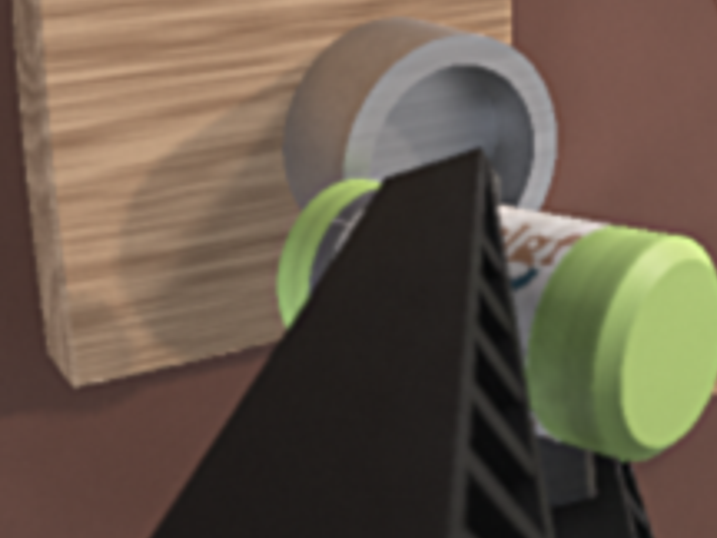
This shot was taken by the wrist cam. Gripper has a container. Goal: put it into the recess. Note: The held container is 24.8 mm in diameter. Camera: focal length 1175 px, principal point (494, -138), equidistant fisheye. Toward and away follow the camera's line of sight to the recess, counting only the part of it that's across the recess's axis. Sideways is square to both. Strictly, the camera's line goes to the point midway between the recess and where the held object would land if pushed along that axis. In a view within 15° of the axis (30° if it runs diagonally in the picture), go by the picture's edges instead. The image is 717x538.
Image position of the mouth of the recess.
(456, 162)

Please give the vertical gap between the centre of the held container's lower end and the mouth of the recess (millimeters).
5.6

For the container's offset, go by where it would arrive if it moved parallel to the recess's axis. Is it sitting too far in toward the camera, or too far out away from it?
Too far in toward the camera

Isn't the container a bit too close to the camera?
Yes

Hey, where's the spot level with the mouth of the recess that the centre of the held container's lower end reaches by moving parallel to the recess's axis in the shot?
(319, 255)

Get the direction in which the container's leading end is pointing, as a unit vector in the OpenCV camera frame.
[-0.76, 0.04, 0.65]

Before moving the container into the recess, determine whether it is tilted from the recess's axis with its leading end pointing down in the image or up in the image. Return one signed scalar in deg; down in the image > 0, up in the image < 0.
10

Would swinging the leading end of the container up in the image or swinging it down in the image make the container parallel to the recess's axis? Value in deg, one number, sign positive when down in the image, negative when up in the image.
-10

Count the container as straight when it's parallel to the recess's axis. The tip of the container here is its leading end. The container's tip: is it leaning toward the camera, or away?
toward

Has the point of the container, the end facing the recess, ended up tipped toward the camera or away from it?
Toward the camera

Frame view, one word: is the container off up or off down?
down

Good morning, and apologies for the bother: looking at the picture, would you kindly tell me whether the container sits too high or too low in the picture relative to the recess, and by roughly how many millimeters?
Too low, by 20.5 mm

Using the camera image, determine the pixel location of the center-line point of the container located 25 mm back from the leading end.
(483, 307)

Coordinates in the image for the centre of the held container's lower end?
(340, 268)

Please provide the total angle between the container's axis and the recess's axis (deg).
14
